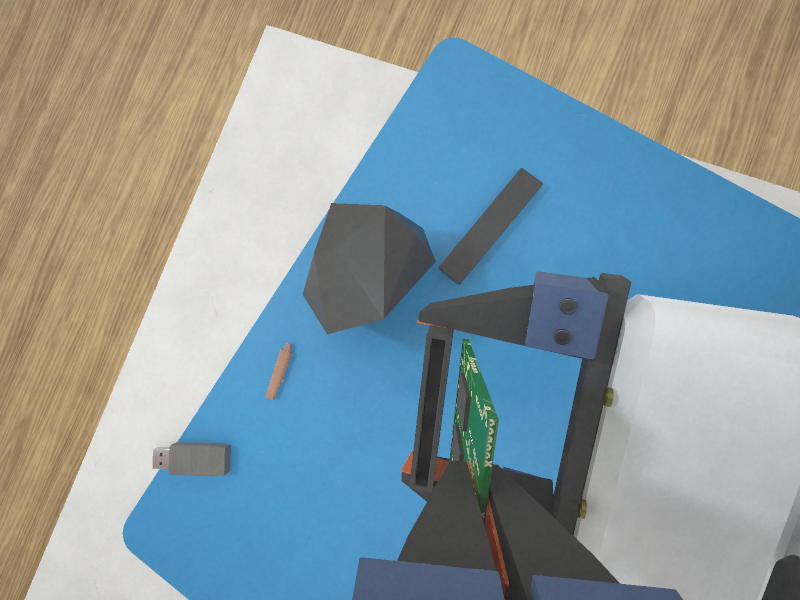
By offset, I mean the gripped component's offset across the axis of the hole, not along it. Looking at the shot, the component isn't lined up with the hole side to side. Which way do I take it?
Left
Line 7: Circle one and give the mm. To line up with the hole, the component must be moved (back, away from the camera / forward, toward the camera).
Back, away from the camera, 3.8 mm
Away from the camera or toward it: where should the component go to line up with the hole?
Away from it
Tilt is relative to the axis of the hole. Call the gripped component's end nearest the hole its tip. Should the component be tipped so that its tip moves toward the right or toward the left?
Its tip should move toward the right.
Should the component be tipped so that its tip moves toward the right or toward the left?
Its tip should move toward the right.
